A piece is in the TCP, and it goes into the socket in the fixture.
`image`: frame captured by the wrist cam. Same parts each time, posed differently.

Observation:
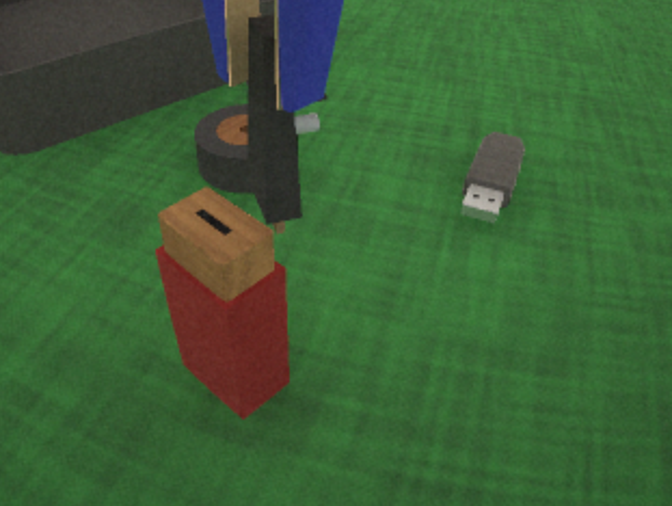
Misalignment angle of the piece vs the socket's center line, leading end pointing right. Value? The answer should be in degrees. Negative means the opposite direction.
0

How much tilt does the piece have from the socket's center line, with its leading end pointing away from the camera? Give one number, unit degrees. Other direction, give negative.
0

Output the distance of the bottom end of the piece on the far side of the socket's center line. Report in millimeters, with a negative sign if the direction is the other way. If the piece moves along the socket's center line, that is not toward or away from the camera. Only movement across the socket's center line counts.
-5.4

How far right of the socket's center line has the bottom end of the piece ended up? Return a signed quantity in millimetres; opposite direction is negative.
10.9
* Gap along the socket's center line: 3.9 mm

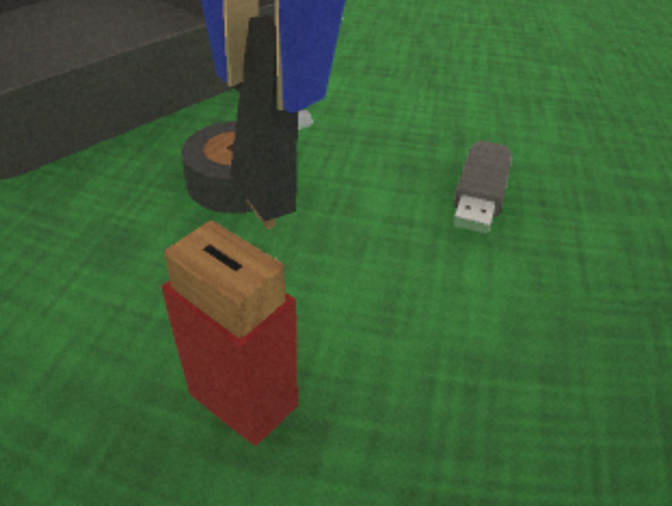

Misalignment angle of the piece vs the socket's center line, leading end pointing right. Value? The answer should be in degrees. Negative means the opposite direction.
-5

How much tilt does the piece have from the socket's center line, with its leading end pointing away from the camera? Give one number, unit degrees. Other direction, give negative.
3

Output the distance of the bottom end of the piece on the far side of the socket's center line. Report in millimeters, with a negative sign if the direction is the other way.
1.4

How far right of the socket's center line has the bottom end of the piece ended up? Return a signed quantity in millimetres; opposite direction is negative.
7.4
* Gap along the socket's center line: 8.2 mm

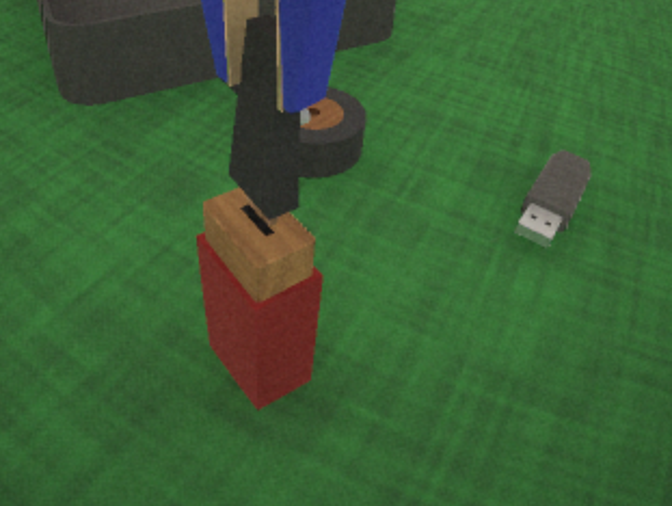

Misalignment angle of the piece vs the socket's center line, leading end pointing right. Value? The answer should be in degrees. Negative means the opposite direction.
-2

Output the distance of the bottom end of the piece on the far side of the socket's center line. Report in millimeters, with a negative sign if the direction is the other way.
-1.3

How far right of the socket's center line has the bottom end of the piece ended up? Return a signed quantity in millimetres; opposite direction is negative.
0.8
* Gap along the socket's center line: 3.0 mm

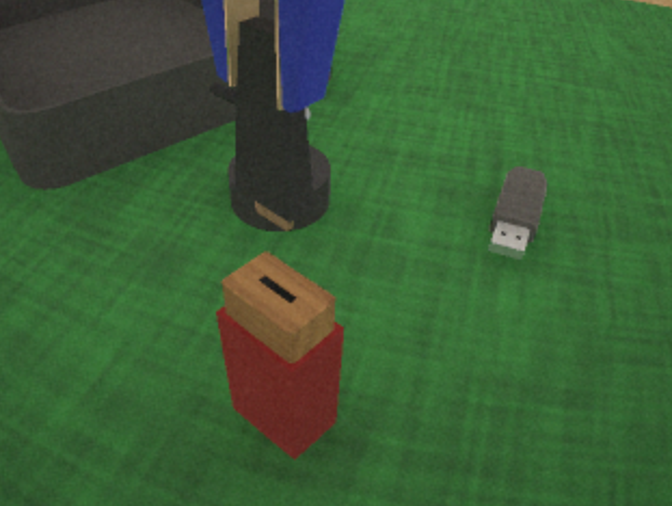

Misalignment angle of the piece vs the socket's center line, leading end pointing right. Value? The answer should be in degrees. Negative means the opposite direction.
0

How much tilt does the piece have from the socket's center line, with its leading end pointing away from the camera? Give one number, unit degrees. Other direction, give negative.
0

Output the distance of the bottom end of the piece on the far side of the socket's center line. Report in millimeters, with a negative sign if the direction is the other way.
0.0

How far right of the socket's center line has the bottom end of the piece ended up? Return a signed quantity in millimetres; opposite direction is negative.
0.0
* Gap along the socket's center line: 17.7 mm
